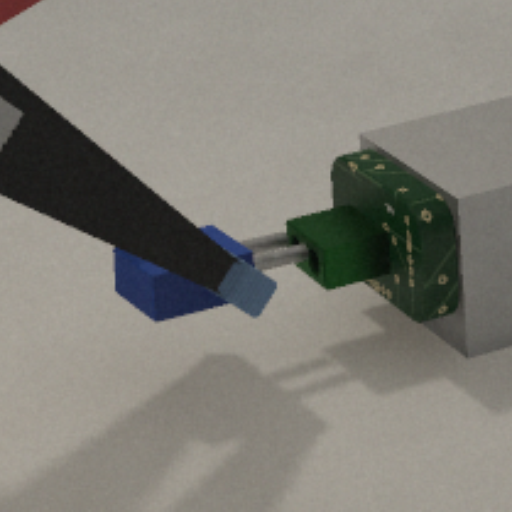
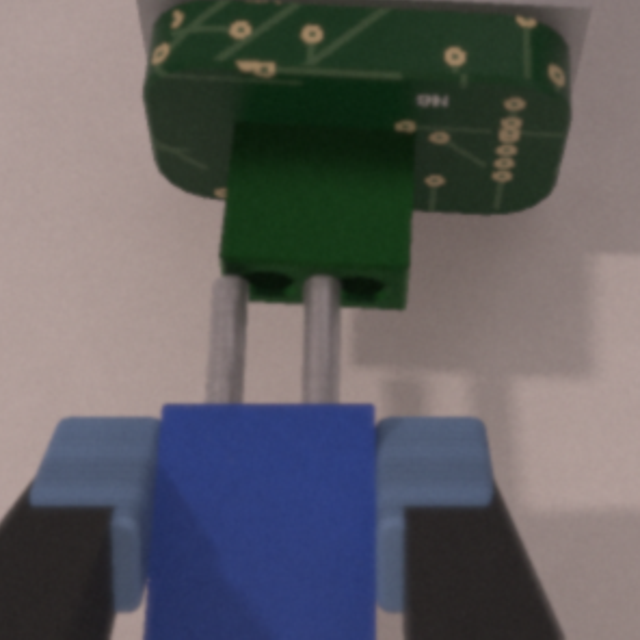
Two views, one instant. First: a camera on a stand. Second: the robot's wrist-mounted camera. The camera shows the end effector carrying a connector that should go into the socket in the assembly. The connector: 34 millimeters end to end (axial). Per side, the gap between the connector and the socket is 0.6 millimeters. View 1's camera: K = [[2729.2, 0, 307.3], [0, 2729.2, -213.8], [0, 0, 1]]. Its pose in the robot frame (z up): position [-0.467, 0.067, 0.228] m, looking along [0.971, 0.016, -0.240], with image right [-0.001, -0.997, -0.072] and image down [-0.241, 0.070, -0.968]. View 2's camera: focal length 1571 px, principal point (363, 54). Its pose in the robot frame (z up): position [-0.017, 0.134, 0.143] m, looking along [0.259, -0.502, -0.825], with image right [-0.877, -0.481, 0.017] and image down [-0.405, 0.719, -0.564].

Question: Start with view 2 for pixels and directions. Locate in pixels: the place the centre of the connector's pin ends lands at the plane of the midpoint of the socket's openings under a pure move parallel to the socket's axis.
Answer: (277, 279)
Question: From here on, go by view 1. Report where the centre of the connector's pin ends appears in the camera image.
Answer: (294, 245)
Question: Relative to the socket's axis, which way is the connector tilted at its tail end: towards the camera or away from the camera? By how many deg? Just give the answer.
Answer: towards, 4°
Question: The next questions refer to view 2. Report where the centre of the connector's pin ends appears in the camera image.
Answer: (276, 284)
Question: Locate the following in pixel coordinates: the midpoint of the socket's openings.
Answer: (314, 287)
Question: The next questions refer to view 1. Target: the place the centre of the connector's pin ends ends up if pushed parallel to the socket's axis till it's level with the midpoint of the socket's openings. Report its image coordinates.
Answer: (297, 244)
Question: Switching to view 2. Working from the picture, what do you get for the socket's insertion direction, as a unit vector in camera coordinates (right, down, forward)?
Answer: [0.05, -0.82, 0.56]
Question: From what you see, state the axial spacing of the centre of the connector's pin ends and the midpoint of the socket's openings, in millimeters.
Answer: 0.5 mm
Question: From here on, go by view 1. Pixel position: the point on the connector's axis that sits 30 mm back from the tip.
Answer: (152, 280)
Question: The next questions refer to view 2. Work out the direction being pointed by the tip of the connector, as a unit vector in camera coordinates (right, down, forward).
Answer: [0.00, -0.80, 0.60]
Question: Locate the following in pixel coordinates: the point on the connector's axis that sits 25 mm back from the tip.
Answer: (265, 572)
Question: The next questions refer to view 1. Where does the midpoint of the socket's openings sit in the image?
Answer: (304, 255)
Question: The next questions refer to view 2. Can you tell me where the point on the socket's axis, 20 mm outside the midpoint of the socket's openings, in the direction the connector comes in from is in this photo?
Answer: (296, 513)
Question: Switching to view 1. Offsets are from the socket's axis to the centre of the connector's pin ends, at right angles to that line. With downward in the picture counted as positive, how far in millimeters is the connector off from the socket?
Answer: -2.3 mm
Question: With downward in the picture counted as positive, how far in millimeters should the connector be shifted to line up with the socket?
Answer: +2.3 mm
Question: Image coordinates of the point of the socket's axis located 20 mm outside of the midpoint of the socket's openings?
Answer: (208, 280)
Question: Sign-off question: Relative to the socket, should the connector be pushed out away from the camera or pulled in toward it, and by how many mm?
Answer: In toward the camera, 2.5 mm
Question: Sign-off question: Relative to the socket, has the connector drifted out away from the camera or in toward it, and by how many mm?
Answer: Out away from the camera, 2.5 mm
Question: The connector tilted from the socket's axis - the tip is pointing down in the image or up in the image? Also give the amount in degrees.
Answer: down, 1°
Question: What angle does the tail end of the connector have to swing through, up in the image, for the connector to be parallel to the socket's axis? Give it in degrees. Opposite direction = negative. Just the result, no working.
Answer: -1
